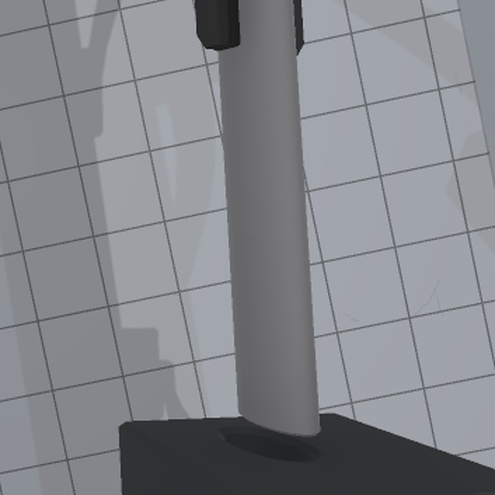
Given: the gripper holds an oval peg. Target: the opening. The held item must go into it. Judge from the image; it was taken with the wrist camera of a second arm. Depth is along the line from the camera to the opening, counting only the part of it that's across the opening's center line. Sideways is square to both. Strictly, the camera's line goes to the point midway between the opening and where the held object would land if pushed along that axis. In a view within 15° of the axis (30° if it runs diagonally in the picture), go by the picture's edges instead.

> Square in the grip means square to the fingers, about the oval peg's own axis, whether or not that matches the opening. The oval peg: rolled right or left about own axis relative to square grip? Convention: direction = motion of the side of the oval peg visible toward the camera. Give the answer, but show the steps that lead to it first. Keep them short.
Across its leading end, its midline runs from (249, 422) to (303, 421)
Square in the fingers, that would run from (259, 425) to (293, 418)
So it's rolled about 31° left
So: left
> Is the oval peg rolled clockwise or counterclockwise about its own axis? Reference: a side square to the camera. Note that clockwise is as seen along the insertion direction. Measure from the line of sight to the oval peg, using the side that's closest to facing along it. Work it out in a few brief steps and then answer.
Across its leading end, its midline runs from (249, 422) to (303, 421)
Square to the camera, that would run from (247, 420) to (306, 423)
So it's rolled about 23° counterclockwise
So: counterclockwise
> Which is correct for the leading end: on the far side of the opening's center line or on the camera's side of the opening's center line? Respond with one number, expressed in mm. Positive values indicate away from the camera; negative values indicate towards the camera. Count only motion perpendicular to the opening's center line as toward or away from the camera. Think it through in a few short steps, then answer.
Leading end at (276, 421), opening at (266, 442)
Gap along the axis ≈ 3.9 mm
Pushed straight in, it lands at (278, 447)
Its miss has a component of 4.7 px towards the camera
Scale that way ≈ 1.41 px/mm
Offset = 4.7 / 1.41 = 3.3 mm
So: -3.3
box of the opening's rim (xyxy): [223, 427, 314, 460]
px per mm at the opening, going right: 6.8
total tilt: 0°
